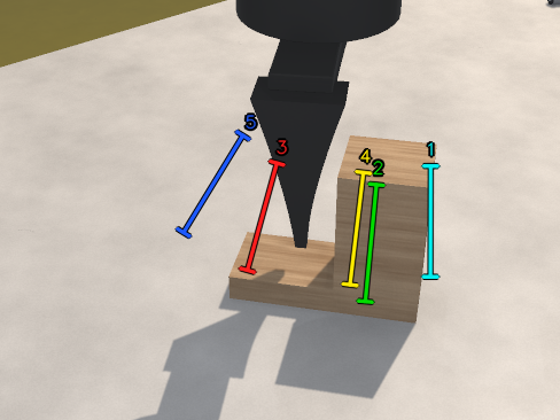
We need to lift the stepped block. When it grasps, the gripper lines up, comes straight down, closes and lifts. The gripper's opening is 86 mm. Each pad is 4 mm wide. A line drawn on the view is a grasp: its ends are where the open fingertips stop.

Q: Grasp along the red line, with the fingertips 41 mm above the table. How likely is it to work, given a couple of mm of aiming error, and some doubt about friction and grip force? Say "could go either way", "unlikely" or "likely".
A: unlikely
